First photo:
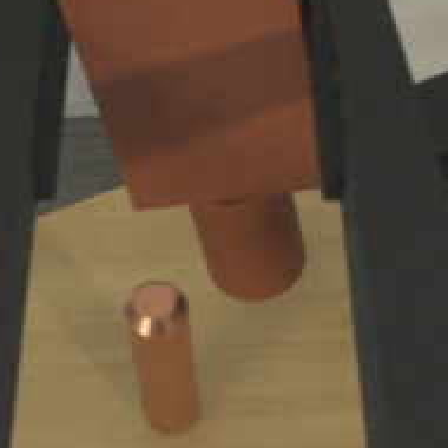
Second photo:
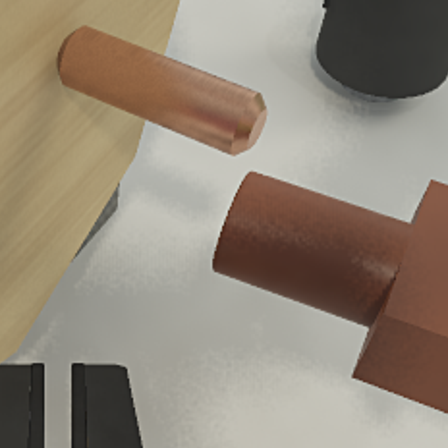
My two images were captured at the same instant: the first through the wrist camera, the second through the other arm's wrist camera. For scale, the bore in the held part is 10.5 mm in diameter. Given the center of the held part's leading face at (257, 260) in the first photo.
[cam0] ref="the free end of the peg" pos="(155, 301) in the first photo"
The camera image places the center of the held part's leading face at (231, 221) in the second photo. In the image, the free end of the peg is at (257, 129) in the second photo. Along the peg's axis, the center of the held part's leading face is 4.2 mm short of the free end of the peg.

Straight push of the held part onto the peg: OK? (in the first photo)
Not yet. Tilt the held part's rear end 7 degrees to the right, pivoting on its leading end. Move the held part 15.8 mm to the left and 2.4 mm nearer to the camera. Then guide it straight on.
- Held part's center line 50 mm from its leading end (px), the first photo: (192, 18)
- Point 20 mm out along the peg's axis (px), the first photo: (142, 219)
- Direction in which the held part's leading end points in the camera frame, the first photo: [0.19, 0.74, 0.64]
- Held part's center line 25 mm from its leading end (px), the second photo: (407, 282)
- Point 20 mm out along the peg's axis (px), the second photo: (386, 181)
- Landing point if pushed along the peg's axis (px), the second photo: (204, 209)
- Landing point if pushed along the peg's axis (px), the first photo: (257, 276)
